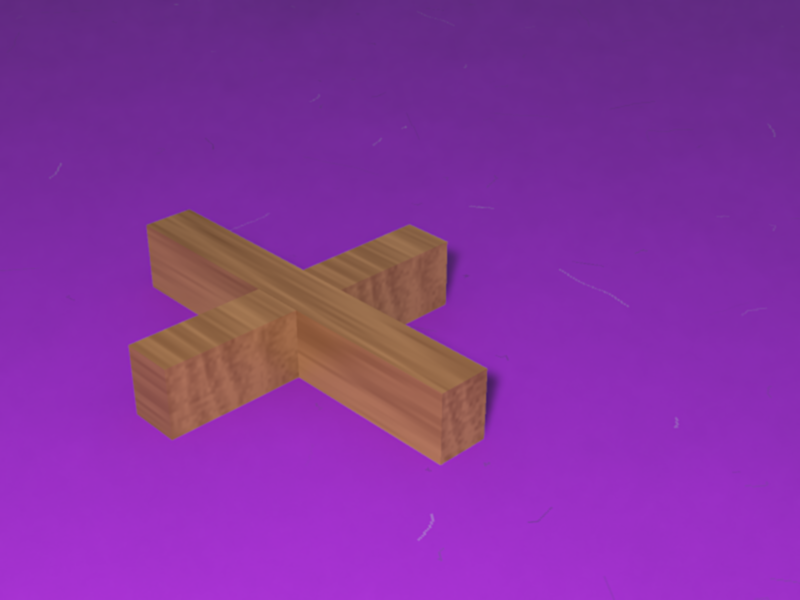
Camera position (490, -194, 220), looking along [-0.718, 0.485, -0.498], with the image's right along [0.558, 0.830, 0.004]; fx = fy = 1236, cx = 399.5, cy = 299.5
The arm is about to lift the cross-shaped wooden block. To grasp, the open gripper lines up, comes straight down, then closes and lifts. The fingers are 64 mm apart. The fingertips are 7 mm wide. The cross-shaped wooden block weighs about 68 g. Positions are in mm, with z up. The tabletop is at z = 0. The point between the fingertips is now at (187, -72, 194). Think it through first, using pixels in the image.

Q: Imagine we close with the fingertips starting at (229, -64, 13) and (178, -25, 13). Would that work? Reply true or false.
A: Open fingertips: (265, 421) and (294, 308)
Their height above the table: 13 mm
Way in: a finger hits the cross-shaped wooden block at (307, 277).
Answer: false
